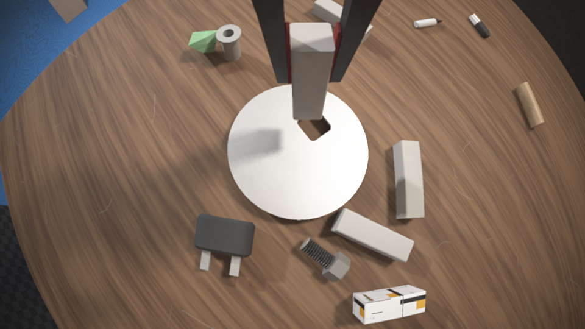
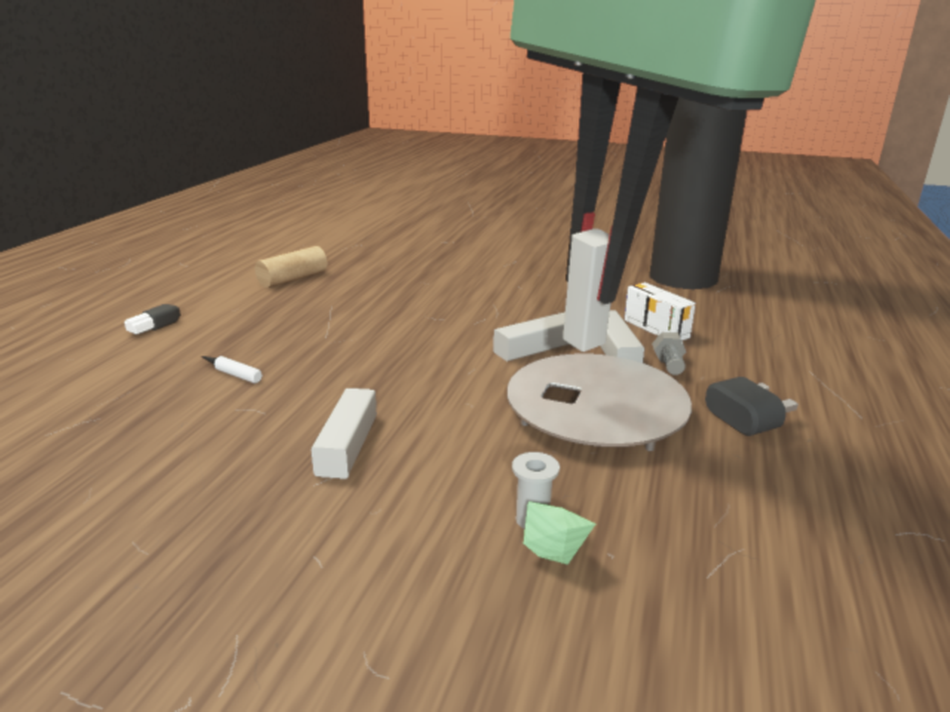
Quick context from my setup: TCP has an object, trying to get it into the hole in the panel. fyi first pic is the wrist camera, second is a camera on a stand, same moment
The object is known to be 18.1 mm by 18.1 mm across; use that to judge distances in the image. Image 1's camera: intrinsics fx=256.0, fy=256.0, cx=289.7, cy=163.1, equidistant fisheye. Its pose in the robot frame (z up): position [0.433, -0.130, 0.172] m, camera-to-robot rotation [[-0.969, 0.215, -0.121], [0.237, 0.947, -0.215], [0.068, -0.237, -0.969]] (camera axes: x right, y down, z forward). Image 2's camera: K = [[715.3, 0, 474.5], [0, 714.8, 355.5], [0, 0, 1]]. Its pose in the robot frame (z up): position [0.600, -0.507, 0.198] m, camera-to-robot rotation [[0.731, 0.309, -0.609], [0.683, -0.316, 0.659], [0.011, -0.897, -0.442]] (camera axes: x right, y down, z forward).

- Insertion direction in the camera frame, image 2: [-0.01, 0.90, 0.44]
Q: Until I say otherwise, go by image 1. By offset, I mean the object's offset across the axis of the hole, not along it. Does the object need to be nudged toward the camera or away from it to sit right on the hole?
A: Away from it
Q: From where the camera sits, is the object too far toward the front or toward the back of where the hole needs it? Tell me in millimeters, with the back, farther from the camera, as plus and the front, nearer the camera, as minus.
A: -7.6 mm
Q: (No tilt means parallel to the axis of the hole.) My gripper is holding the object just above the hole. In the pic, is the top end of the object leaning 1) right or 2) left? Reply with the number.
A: 2
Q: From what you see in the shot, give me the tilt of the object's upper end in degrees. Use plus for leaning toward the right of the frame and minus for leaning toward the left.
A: -6°
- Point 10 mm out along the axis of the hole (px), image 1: [316, 119]
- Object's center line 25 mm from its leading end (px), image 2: [588, 301]
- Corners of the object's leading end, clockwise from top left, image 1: [291, 95], [320, 94], [322, 119], [292, 120]
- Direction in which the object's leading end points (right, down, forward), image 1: [0.02, 0.29, 0.96]
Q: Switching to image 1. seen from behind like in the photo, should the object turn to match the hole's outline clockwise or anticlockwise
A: anticlockwise
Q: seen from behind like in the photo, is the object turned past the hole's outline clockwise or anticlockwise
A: clockwise
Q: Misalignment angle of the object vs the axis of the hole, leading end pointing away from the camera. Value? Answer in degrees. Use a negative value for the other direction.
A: -1
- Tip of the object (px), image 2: [584, 340]
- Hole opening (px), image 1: [314, 124]
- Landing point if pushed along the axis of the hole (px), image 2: [579, 399]
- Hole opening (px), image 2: [561, 393]
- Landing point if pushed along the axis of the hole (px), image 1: [300, 129]
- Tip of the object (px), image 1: [306, 107]
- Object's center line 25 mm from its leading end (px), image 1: [308, 84]
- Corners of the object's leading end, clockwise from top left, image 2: [561, 337], [585, 329], [607, 342], [582, 351]
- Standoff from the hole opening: 38.3 mm
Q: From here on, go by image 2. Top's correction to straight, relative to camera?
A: 6° away from the camera.
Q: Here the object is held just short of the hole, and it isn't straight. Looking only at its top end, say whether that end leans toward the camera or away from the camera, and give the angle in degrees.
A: Toward the camera, 6°
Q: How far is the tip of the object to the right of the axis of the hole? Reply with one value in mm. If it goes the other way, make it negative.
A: 10.6
